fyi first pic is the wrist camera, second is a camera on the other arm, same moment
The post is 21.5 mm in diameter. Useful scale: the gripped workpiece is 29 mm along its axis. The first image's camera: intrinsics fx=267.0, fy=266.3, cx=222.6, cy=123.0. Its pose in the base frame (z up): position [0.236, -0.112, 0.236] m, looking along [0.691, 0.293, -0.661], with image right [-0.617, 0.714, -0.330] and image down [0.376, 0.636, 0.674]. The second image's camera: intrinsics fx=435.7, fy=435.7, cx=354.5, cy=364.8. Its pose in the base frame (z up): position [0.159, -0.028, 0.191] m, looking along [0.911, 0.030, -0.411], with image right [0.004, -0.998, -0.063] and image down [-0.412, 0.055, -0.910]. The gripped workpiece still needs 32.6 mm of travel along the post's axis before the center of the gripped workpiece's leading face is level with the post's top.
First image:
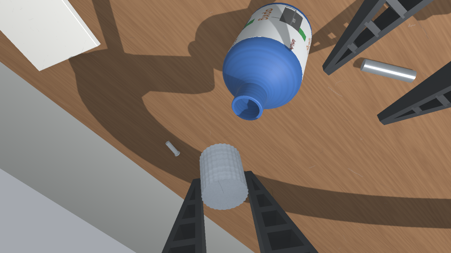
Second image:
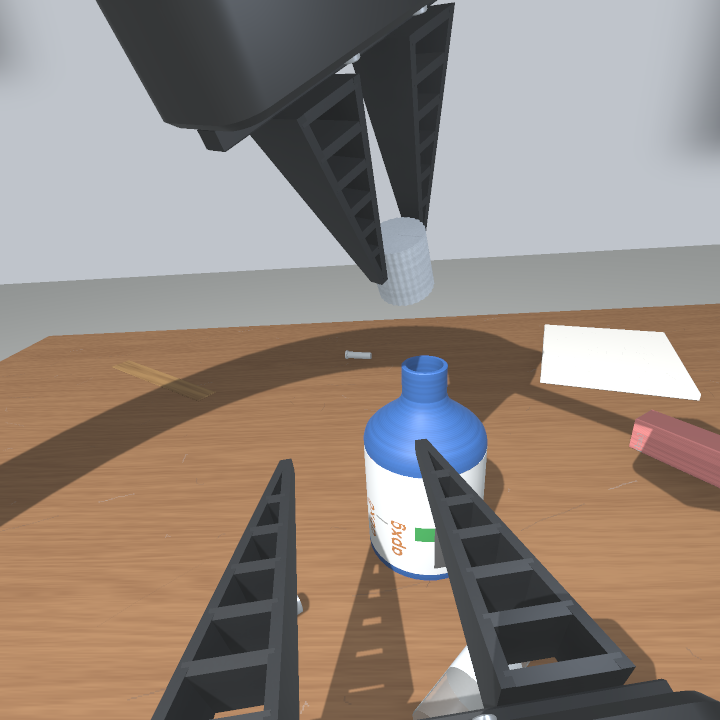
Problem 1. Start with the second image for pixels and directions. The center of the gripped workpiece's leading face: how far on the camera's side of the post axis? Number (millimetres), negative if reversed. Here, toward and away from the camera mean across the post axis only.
-17

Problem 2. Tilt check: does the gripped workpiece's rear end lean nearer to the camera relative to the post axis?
yes

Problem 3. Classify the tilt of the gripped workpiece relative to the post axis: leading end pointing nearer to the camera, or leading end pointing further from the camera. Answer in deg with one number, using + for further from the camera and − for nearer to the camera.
26

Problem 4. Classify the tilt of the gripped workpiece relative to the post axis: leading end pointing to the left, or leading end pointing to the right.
right

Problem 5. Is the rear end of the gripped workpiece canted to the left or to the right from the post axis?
left
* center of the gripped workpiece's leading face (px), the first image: x=219, y=159
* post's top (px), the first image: x=246, y=108
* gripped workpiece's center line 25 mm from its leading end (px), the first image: x=224, y=189
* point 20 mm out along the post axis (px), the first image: x=237, y=129
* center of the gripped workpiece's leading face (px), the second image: x=406, y=286
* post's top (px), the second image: x=424, y=364
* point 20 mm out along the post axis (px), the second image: x=424, y=323
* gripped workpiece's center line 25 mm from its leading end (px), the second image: x=396, y=243
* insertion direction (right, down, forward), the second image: [0.06, 0.91, 0.41]
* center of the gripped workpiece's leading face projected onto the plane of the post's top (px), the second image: x=407, y=350
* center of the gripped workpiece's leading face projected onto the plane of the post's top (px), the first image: x=235, y=124
